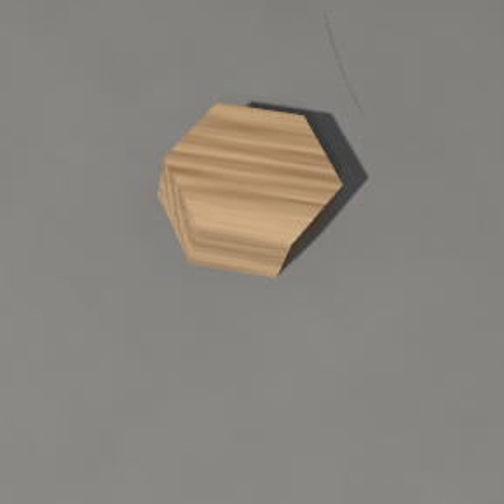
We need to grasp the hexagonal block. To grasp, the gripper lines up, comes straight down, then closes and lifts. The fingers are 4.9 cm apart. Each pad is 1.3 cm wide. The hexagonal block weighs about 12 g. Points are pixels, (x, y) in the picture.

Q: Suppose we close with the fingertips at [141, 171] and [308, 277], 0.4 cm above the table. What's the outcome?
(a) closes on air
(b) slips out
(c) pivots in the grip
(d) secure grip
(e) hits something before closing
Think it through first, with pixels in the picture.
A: Way in: clear.
The fingers overlap it by 1.3 cm from their tips.
Width at the pads: 3.6 cm
Once gripped, the pads press on it head-on.
Weight: about 12 g
Center of mass: [246, 189], 0.9 cm horizontally from the middle of where it's gripped
The pads can hold that.
Answer: d
